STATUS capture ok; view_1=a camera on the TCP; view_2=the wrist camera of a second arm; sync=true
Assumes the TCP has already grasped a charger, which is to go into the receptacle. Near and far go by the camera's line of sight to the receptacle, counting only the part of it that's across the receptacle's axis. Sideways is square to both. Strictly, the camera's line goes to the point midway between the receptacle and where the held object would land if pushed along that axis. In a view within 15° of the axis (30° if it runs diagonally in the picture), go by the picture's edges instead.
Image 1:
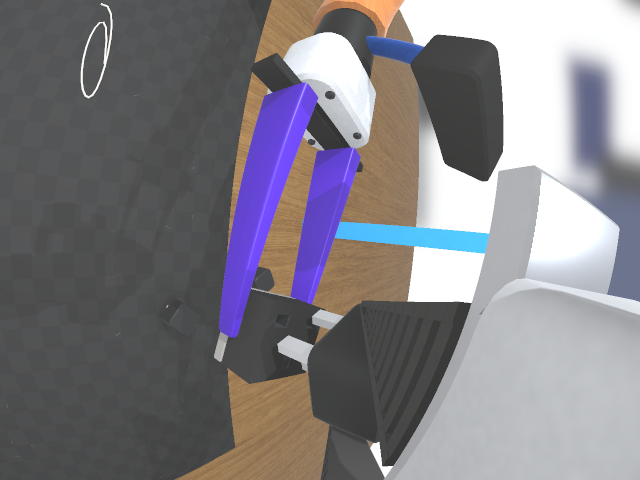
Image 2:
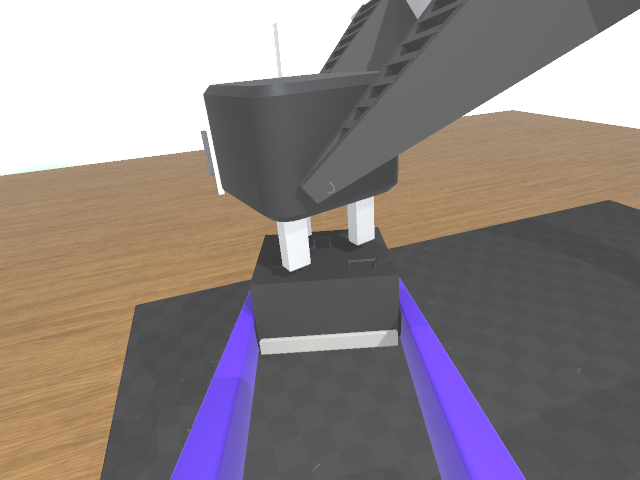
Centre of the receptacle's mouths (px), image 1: (292, 343)
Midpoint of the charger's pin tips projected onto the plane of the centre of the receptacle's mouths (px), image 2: (313, 252)

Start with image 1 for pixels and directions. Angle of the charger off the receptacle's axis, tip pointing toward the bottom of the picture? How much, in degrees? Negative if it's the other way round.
2.4

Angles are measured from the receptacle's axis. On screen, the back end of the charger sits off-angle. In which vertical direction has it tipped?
Up
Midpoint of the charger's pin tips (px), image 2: (312, 241)

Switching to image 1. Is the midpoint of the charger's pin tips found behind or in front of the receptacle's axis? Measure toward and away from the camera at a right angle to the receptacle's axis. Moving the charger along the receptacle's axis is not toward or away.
Behind

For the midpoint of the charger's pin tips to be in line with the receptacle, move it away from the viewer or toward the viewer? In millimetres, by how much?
Toward, 2.7 mm
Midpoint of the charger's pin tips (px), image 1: (302, 346)

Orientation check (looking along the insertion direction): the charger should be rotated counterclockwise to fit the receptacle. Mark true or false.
False
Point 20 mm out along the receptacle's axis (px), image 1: (333, 361)
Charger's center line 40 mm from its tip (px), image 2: (299, 98)
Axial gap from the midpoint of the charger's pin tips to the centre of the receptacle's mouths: 3.5 mm
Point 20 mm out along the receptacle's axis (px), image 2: (317, 187)
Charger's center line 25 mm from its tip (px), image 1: (356, 367)
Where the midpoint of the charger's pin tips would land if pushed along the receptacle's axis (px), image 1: (295, 343)
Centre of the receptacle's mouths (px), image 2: (322, 252)

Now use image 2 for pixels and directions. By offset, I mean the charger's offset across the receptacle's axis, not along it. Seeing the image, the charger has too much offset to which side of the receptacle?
The left

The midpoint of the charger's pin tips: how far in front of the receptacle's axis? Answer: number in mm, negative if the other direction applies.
-0.4

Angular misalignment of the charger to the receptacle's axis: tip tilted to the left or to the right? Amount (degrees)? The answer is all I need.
Right, 0.2°
